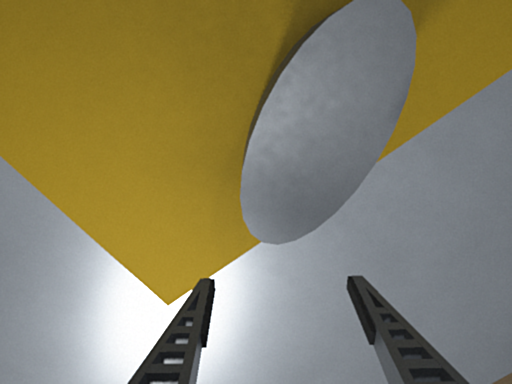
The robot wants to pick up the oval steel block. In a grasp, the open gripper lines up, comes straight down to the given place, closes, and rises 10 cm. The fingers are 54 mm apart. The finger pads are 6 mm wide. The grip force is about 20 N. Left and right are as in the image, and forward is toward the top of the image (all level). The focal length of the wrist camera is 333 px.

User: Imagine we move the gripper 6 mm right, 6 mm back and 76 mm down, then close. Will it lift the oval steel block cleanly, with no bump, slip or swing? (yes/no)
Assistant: no

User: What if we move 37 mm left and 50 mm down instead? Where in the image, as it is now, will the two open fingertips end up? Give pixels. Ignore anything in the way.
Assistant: (157, 227) and (255, 225)

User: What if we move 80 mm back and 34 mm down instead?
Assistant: (227, 359) and (318, 357)
